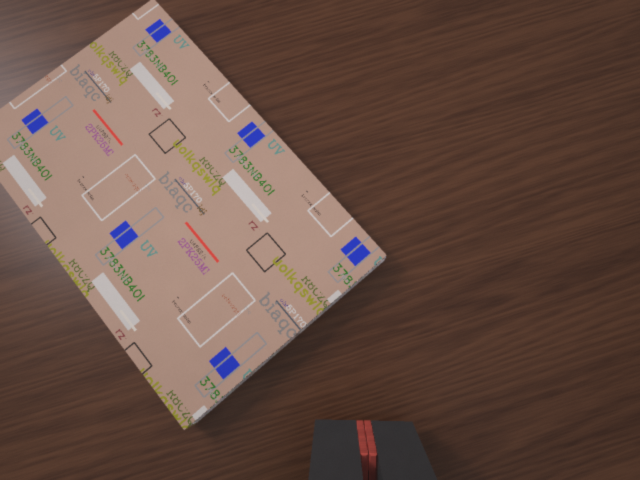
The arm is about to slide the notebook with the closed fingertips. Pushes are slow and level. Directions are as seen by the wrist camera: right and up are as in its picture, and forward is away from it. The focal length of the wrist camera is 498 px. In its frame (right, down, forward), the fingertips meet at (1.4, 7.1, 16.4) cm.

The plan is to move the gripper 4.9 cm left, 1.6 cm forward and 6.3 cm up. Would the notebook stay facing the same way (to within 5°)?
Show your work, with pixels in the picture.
The push goes from (363, 456) to (224, 264).
In the picture, it goes mostly up.
The center of mass is at (172, 197).
The push's line passes through the center of mass.
Pushing up, through the center of mass, slides it with almost no turn.
Answer: Yes
